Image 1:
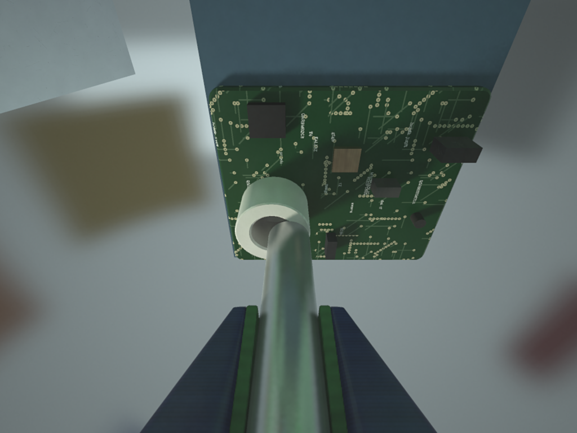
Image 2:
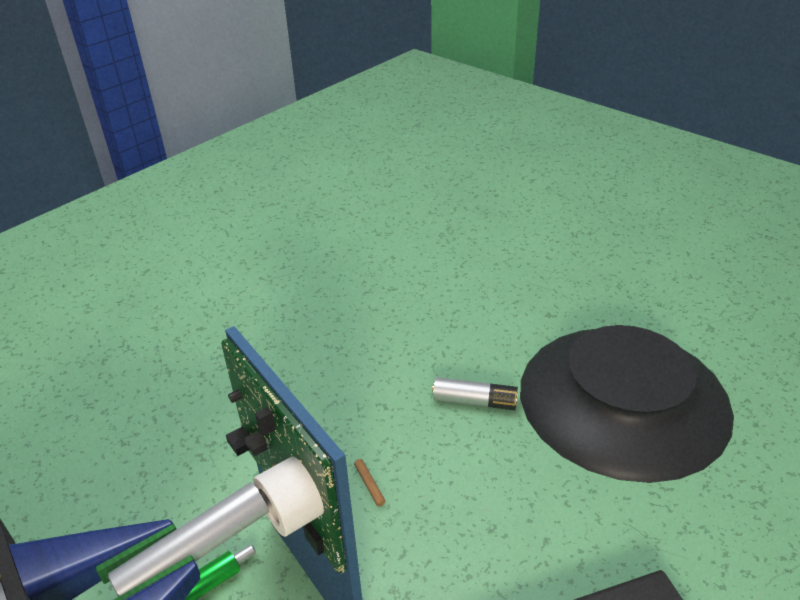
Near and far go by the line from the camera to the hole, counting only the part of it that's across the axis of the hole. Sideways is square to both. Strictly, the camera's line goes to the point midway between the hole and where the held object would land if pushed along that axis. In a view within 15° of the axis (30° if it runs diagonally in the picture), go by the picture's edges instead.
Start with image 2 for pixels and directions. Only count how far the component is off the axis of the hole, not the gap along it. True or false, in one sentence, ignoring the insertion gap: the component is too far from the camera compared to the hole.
True, it is too far from the camera.
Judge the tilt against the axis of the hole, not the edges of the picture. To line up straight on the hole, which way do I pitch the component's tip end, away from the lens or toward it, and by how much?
Away from the lens, 5°
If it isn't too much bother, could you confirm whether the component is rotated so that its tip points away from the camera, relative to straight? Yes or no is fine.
No
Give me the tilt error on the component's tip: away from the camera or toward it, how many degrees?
Toward the camera, 5°
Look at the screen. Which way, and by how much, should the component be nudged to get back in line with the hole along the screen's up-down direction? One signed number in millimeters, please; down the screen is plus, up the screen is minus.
+4.9 mm
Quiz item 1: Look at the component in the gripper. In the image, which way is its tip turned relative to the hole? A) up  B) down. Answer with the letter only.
A
